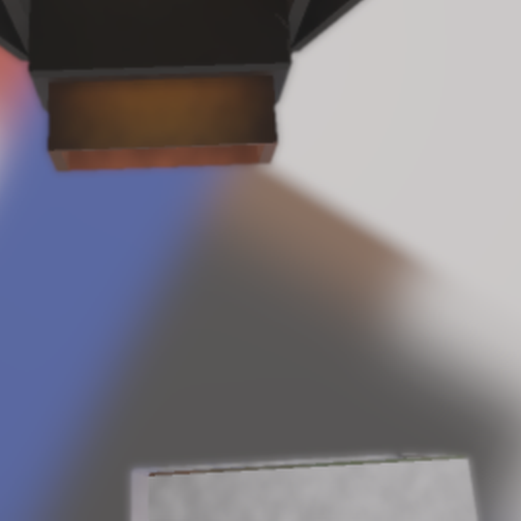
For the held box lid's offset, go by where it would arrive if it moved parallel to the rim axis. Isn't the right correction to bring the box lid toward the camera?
Yes
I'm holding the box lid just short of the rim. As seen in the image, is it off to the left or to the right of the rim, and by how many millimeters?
To the right, 12.0 mm
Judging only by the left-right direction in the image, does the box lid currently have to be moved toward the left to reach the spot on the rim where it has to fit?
Yes
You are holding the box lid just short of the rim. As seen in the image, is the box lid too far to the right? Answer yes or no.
Yes
